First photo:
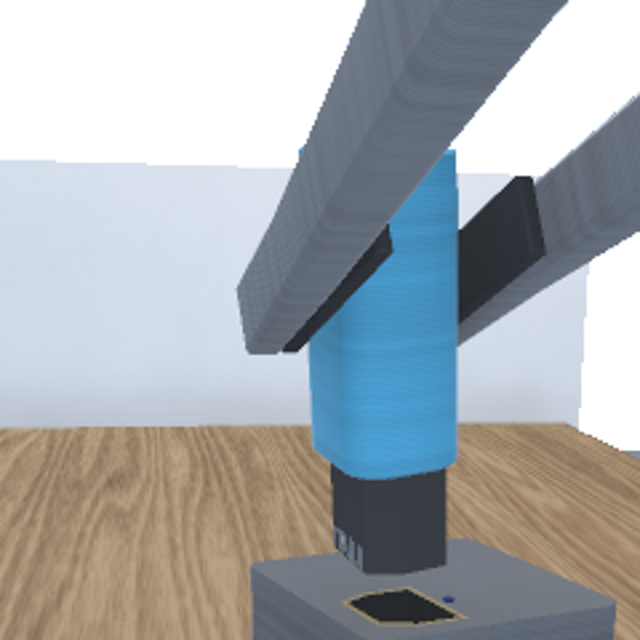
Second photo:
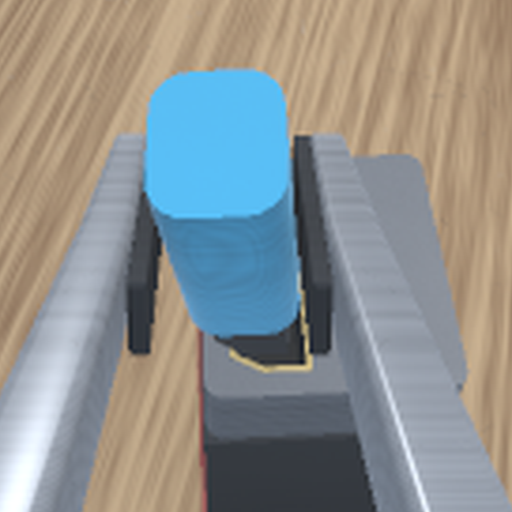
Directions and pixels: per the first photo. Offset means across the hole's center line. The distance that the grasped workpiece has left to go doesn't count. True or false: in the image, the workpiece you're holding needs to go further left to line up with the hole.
False

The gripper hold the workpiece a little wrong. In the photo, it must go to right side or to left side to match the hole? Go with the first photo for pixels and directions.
Right side

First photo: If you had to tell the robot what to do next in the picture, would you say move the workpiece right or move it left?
I'd say move it right.

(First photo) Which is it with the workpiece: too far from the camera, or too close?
Too close to the camera, 3.2 mm.

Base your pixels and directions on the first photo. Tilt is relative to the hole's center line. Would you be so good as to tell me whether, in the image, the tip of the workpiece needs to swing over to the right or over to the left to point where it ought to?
It needs to swing 2° over to the left.

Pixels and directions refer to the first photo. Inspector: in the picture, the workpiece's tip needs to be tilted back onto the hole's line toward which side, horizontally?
Left

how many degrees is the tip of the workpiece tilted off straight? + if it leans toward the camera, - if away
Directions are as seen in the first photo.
-9°

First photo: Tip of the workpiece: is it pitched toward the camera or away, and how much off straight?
Away, 9°

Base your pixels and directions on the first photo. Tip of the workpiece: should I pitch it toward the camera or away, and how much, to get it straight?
Toward, 9°
